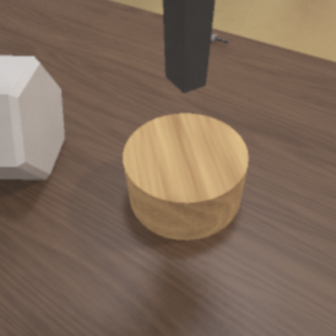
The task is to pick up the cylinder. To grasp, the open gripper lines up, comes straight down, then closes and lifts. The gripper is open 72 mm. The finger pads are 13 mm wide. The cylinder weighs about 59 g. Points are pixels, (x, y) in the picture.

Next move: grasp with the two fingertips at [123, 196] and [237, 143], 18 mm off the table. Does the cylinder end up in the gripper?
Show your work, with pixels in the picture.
Way in: clear.
The fingers overlap it by 13 mm from their tips.
Width at the pads: 62 mm
Once gripped, the pads press on it head-on.
Weight: about 59 g
Center of mass: [185, 172], 1 mm horizontally from the middle of where it's gripped
The pads can hold that.
Answer: Yes
